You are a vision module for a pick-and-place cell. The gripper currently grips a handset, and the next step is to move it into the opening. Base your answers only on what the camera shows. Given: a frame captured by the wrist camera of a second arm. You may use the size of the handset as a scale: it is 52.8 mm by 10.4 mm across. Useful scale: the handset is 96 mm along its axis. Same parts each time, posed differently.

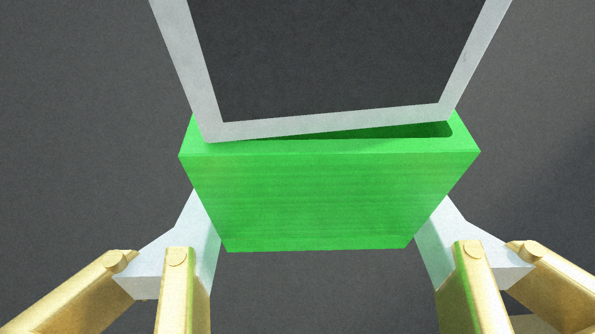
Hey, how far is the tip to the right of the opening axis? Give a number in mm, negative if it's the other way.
-0.2
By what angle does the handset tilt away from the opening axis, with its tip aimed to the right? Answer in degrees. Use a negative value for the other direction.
1
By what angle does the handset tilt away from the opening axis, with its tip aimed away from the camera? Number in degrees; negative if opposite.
-1

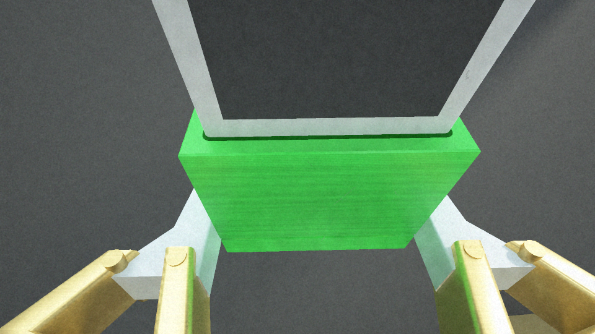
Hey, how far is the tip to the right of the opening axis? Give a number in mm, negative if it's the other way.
-0.1
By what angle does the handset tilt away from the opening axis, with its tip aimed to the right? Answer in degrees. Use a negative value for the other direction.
0
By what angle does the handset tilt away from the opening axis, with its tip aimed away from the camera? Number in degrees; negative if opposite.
3

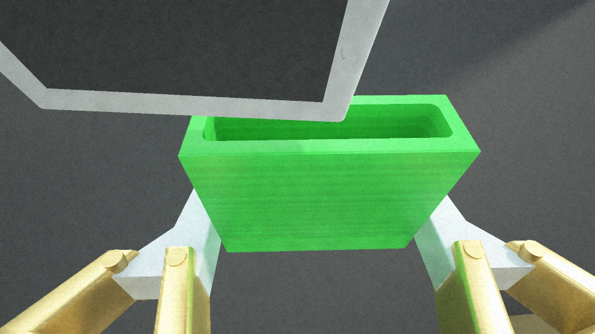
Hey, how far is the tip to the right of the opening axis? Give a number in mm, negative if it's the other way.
-24.5
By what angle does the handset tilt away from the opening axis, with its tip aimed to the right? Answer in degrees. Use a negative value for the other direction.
-4
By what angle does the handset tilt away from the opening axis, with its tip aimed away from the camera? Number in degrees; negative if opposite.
11

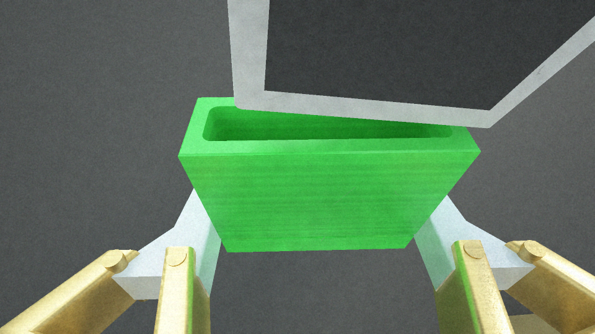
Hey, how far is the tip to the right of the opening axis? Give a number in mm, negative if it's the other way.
7.9
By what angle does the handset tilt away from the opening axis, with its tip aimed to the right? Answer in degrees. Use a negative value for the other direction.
-10
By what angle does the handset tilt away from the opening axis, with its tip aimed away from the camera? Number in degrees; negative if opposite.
6

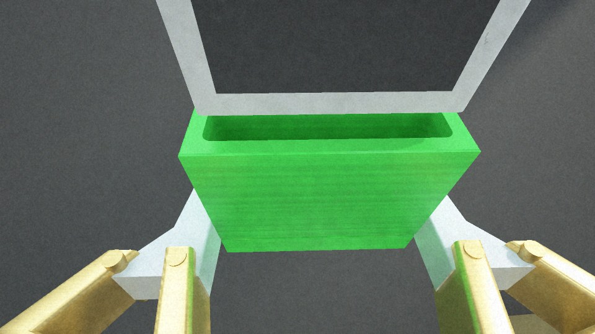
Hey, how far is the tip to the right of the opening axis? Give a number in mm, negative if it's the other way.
0.0
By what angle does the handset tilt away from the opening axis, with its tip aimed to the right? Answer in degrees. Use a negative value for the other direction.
0
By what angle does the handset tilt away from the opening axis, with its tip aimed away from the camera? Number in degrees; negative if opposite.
0

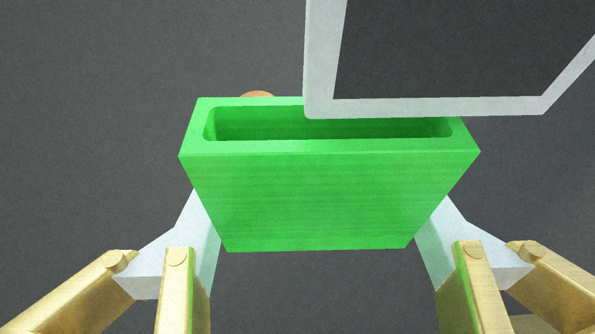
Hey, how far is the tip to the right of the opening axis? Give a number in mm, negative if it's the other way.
18.6
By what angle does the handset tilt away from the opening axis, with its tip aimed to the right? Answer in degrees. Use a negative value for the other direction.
-1

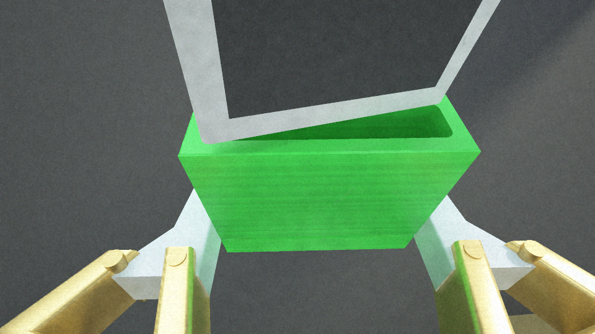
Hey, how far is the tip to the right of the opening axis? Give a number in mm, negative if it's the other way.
0.0
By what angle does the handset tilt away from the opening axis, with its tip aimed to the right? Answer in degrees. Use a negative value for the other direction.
-4
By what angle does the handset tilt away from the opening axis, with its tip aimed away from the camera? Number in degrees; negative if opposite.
-1

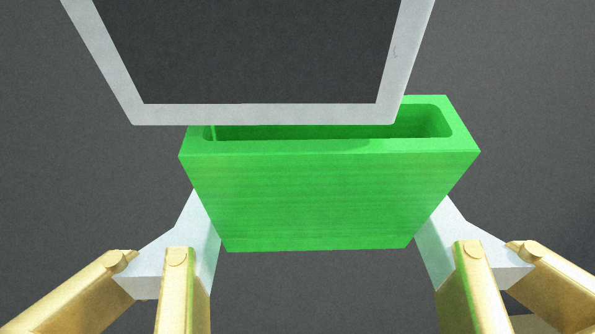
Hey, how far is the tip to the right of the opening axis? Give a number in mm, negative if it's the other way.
-13.5
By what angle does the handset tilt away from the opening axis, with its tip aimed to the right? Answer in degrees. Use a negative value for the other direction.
0
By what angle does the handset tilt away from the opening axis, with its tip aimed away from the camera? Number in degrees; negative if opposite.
-3
